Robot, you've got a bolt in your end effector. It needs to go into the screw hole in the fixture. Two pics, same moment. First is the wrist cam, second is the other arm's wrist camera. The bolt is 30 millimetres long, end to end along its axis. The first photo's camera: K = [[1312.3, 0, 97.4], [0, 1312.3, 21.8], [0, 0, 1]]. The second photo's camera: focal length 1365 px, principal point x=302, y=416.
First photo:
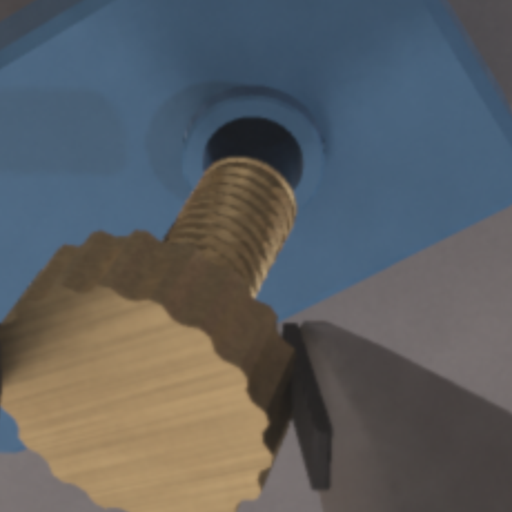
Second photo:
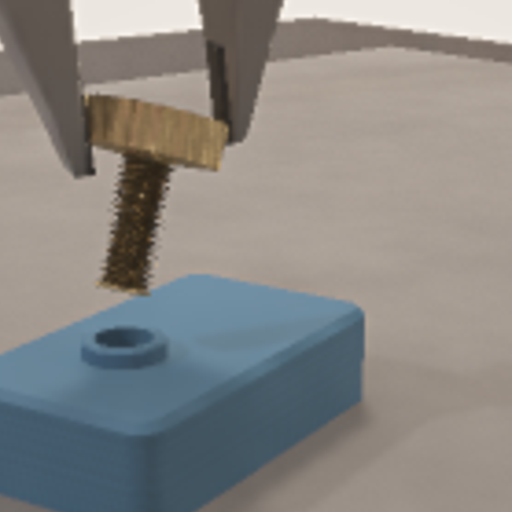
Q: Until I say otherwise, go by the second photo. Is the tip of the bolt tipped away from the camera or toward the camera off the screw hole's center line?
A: Toward
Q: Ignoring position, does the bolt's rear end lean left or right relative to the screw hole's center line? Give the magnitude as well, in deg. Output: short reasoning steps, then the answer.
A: Tip at x=122, y=291
30 mm back along its center line: x=156, y=114
If it were straight, that would be at x=115, y=112
The difference has a component of 41.9 px right
At about 6.2 px/mm, that's 41.9 / 6.2 = 6.8 mm
Its rear end leans asin(6.8 / 30) = 13° that way, so its tip points left
Answer: Right, 13°
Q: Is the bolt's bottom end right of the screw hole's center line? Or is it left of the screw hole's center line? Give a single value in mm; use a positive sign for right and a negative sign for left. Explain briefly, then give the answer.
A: Tip at x=122, y=291, screw hole at x=123, y=337
Gap along the axis ≈ 8.2 mm
Pushed straight in, it lands at x=124, y=337
Its miss has a component of 0.8 px right
Scale that way ≈ 5.93 px/mm
Offset = 0.8 / 5.93 = 0.1 mm
Answer: 0.1
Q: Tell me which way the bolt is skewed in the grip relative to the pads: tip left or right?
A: Left
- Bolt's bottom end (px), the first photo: x=249, y=197
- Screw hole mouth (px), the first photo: x=252, y=163
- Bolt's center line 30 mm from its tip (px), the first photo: x=128, y=406
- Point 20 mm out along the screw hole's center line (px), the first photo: x=249, y=254
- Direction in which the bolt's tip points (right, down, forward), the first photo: [0.41, -0.44, 0.80]
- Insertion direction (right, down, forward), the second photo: [-0.01, 0.92, 0.39]
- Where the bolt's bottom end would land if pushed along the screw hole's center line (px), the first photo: x=251, y=163
